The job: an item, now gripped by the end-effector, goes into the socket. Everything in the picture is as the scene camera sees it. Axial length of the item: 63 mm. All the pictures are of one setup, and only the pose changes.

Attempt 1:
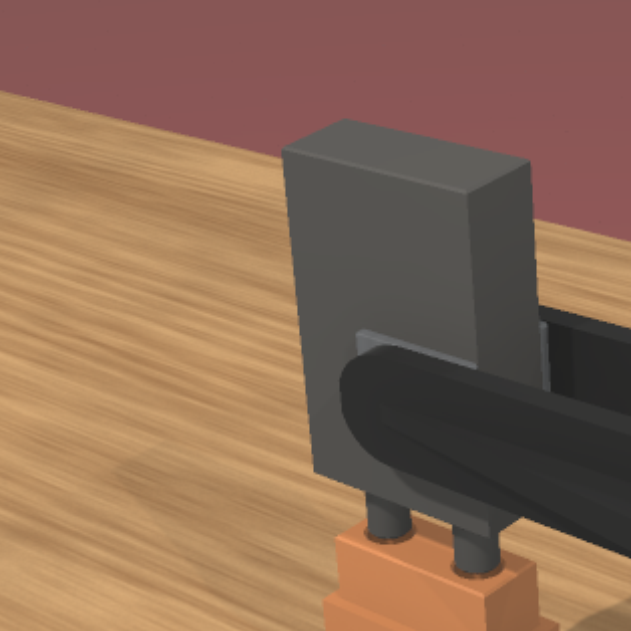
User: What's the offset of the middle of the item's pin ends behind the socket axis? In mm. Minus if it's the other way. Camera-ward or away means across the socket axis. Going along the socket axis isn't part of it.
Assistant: 0.0
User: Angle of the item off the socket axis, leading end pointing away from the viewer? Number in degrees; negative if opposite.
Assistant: 0
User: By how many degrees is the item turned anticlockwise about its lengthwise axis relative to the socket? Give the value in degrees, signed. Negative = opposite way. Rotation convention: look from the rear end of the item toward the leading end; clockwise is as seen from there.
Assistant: 0
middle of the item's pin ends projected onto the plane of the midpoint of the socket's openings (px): (433, 547)
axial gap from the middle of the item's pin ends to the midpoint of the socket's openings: 0.2 mm

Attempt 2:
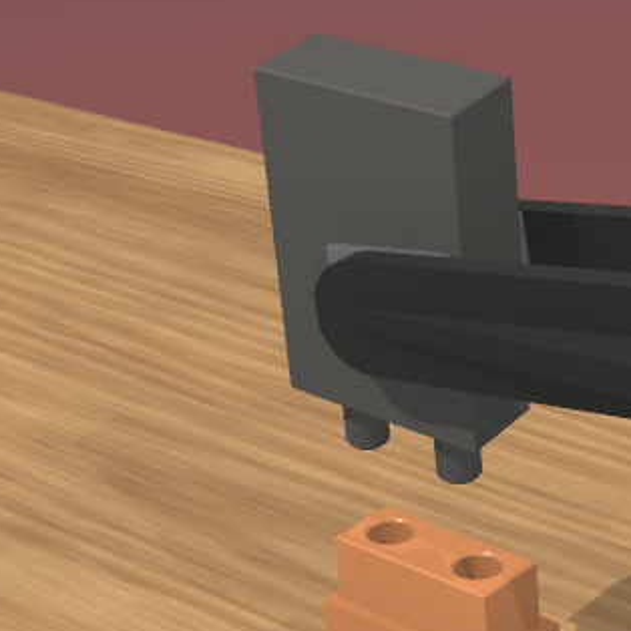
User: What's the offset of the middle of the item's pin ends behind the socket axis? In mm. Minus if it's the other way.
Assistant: 5.7
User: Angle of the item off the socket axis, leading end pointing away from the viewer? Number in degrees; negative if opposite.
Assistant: 5
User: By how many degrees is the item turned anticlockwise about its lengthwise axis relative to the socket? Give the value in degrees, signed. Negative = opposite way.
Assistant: 3
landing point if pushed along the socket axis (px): (419, 529)
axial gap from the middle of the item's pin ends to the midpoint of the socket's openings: 12.5 mm

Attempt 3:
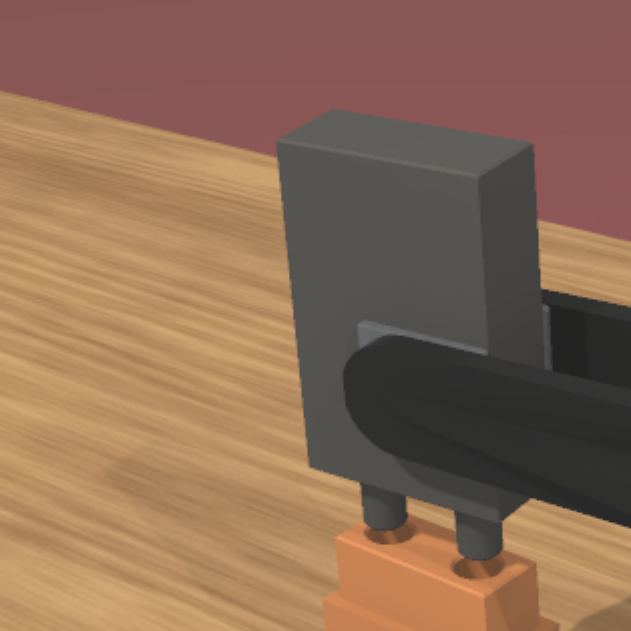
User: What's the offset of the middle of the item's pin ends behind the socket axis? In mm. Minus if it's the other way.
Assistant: -0.1
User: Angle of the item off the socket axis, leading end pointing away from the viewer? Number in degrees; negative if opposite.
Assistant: 0
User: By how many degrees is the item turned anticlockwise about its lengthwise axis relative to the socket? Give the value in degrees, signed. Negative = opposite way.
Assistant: 6
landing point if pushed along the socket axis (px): (433, 548)
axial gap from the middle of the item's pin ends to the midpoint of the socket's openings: 2.1 mm

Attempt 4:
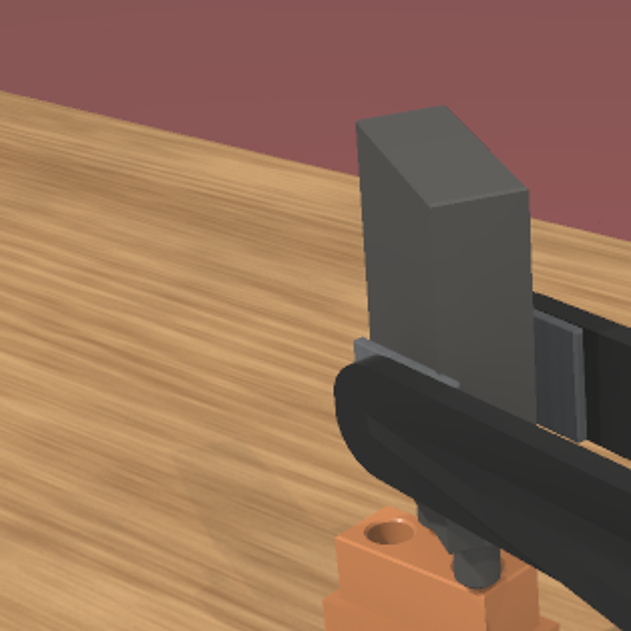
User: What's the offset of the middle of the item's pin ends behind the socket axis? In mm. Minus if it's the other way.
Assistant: -3.4
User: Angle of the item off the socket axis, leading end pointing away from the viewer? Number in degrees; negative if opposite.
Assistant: 1
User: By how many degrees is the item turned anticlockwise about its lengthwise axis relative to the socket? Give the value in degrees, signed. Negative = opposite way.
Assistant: -32
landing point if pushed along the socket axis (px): (459, 558)
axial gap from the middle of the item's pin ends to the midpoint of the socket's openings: 1.5 mm

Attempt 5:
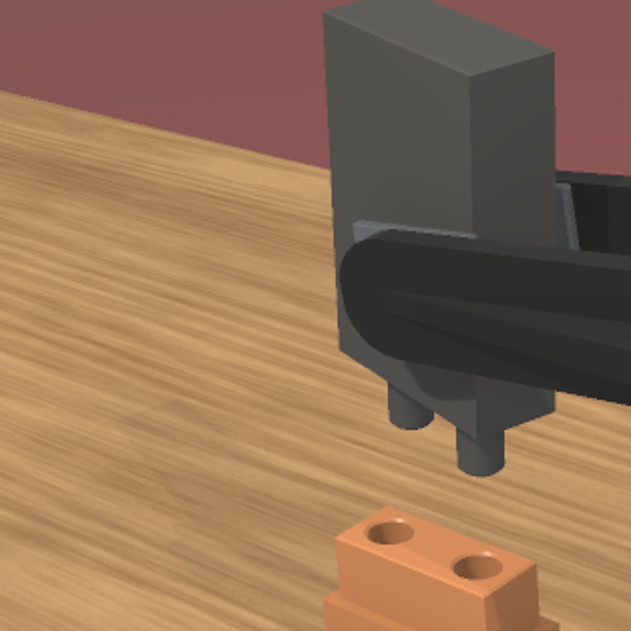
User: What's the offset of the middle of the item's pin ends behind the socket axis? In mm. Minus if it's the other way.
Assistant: -2.7
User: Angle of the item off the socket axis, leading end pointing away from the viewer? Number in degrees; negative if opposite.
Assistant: 1
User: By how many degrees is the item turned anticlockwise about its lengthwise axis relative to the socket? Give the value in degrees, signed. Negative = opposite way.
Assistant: -14
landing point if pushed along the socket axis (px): (453, 556)
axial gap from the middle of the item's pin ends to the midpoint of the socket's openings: 18.9 mm
